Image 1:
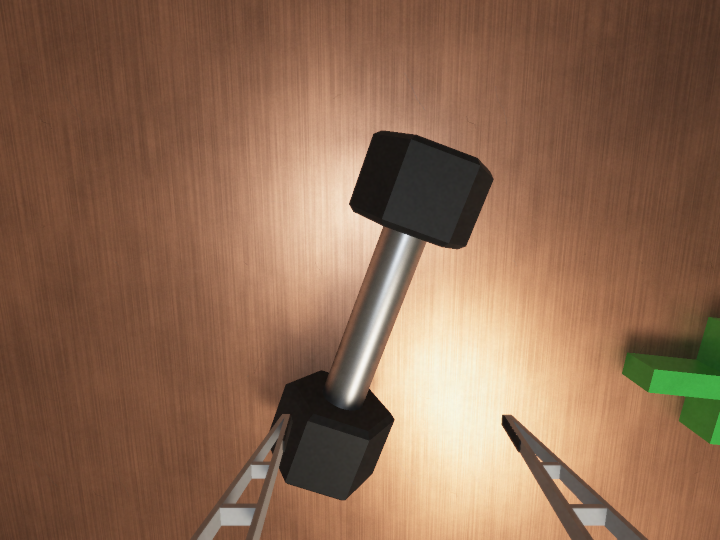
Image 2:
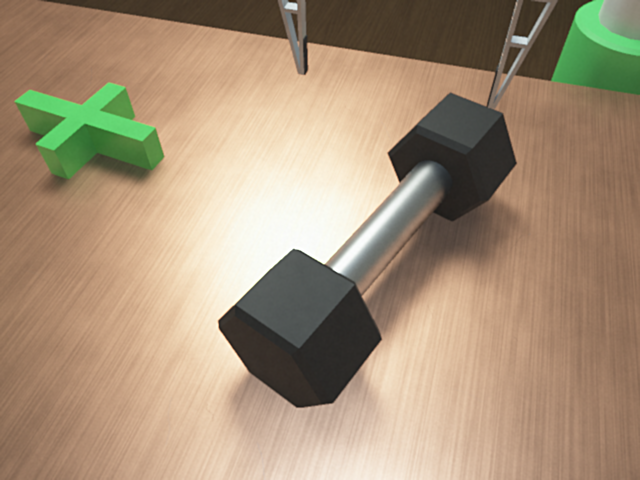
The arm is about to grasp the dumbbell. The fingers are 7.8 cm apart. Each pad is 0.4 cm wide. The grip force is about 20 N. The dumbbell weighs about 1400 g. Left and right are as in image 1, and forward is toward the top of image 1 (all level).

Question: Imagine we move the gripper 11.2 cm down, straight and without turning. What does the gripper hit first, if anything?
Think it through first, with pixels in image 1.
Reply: Path of the gripper's tip: (397, 419) to (380, 322)
Height above the table: 10.4 cm to -0.8 cm
After 10.5 cm, a finger hits the table at (444, 323).
Answer: The table

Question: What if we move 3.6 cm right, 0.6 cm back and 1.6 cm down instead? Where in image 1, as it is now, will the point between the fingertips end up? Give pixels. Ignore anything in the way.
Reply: (480, 410)

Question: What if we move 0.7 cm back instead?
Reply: (396, 435)

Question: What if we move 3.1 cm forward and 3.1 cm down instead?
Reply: (391, 314)

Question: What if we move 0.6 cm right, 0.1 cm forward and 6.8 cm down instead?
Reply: (396, 348)
